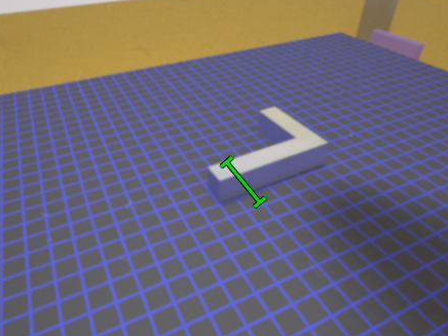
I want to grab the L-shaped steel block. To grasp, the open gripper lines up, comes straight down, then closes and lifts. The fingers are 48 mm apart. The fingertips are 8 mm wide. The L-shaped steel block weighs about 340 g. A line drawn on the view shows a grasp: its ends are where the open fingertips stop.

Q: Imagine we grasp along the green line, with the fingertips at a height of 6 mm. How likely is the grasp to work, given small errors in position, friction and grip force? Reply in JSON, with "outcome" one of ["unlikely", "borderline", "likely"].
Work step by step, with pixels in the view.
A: Open fingertips: (226, 162) and (259, 202)
Way in: clear.
The fingers overlap it by 14 mm from their tips.
Width at the pads: 16 mm
Once gripped, the pads press on it head-on.
Weight: about 340 g
Center of mass: (274, 152), 38 mm horizontally from the middle of where it's gripped
The pads can hold that.
Answer: {"outcome": "likely"}
